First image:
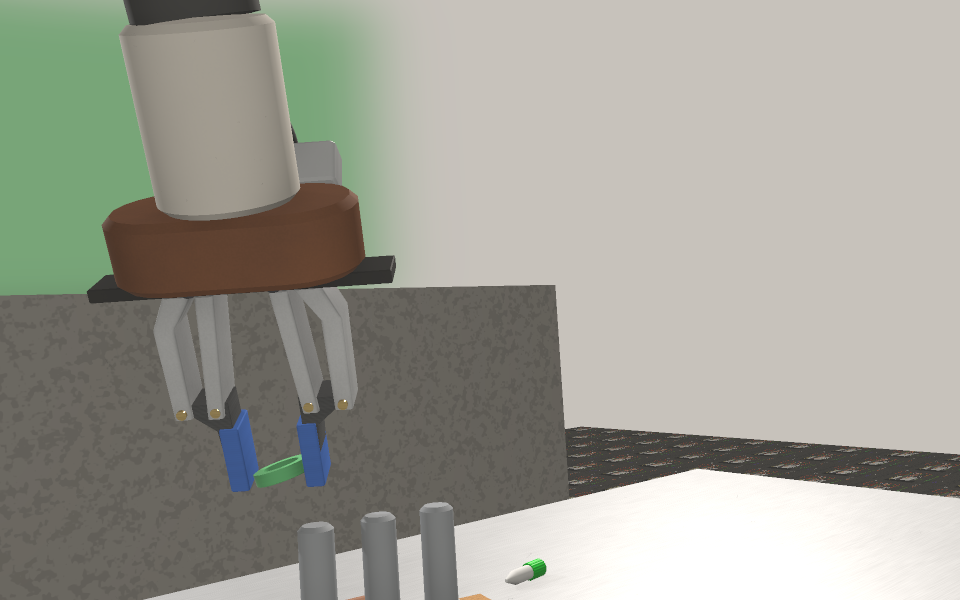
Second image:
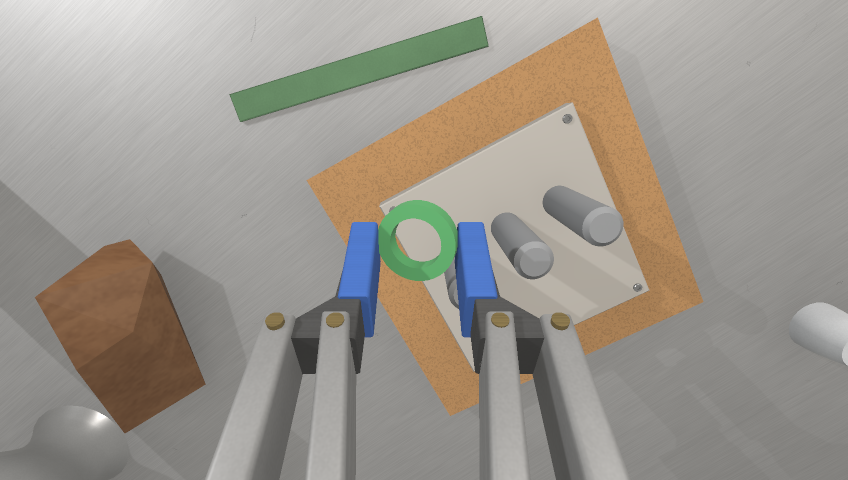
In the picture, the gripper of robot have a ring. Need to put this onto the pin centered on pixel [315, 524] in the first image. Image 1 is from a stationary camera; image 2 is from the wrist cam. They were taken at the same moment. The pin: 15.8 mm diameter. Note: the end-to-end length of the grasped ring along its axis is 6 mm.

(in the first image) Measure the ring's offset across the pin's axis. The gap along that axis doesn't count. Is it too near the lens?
No
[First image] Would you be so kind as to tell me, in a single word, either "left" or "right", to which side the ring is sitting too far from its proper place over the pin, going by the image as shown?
left
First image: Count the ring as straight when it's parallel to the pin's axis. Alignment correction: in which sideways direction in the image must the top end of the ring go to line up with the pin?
Right
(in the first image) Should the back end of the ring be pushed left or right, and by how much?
Right, 16°
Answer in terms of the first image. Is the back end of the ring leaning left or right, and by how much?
Left, 16°
